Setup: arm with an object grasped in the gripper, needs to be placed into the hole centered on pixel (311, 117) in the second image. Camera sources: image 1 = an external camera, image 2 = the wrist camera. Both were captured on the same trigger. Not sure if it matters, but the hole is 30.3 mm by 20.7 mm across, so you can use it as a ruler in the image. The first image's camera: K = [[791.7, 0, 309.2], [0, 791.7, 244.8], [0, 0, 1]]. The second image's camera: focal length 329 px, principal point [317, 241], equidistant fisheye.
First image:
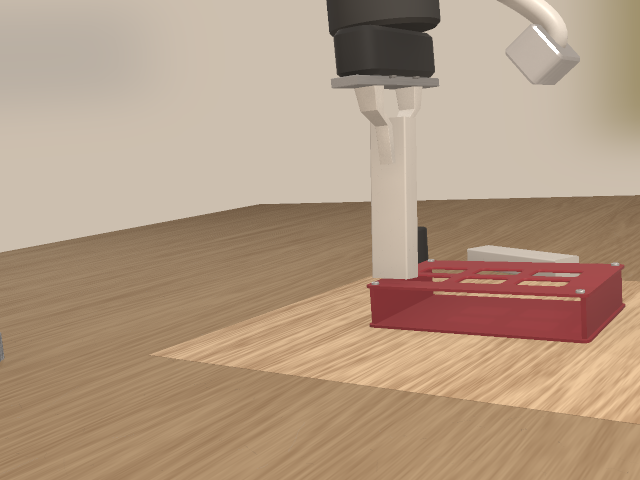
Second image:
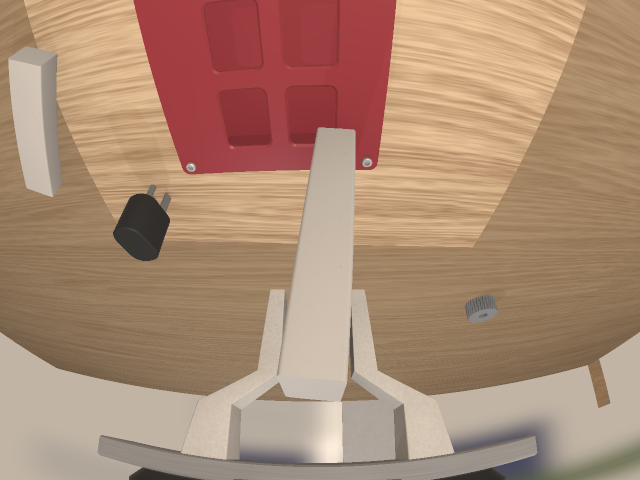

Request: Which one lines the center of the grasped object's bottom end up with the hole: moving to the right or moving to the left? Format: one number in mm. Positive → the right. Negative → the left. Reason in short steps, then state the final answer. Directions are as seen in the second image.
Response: Tip at [335, 152], hole at [311, 117]
Gap along the axis ≈ 2.0 mm
Pushed straight in, it lands at [335, 149]
Its miss has a component of 22.5 px to the right
Scale that way ≈ 2.17 px/mm
Offset = 22.5 / 2.17 = 10.4 mm
Answer: -10.4
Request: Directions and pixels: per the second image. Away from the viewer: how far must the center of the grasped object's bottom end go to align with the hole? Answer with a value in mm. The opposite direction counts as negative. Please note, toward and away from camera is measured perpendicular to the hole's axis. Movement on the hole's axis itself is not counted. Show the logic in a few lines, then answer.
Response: The second image: tip at [335, 152], hole at [311, 117]
The first image: tip at [395, 277], hole at [426, 277]
Let g be the gap along the axis, d the offset away from the second image's camera, and s the offset to the right in the second image
s ≈ 10.4 mm
In the second image it looks 16.2 mm out along the axis: 0.5 g + 0.86 d - 0.06 s = 16.2
In the first image it looks 1.6 mm out along the axis: 0.98 g + 0.07 d - 0.17 s = 1.6
Solving: g = 2.1 mm, d = 18.3 mm
Answer: -18.3
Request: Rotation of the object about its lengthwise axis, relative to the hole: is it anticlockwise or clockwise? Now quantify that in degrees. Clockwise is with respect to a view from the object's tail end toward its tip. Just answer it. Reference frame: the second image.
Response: Clockwise, 1°
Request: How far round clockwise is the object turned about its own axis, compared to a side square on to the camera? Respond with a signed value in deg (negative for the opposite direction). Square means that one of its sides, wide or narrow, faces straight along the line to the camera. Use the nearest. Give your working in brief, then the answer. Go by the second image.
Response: Across its tip, its midline runs from [317, 151] to [353, 153]
Square to the camera, that would run from [317, 150] to [353, 154]
So it's rolled about 2° anticlockwise
Answer: -2
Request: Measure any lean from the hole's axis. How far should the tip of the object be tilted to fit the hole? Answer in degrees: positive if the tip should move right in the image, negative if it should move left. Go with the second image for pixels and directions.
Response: -5°
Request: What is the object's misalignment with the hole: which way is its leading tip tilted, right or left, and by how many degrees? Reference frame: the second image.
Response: Right, 5 degrees
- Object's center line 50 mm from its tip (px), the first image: [394, 204]
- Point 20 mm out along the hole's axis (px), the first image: [424, 249]
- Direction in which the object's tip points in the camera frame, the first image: [0.02, 1.00, 0.06]
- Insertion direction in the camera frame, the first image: [0.08, 0.99, 0.13]
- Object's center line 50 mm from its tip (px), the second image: [328, 232]
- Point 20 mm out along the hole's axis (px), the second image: [311, 142]
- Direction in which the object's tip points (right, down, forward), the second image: [0.09, -0.78, 0.62]
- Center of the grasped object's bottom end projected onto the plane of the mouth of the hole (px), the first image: [395, 280]
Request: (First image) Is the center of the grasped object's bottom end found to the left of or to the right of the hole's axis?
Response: Left
